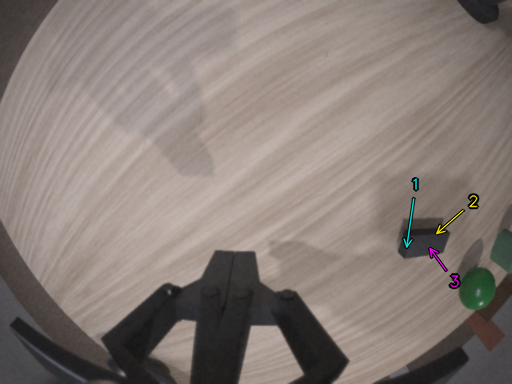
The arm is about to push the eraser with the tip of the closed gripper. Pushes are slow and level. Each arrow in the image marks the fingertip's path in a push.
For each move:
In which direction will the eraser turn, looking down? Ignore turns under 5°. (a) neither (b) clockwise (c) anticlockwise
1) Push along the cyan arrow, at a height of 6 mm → c
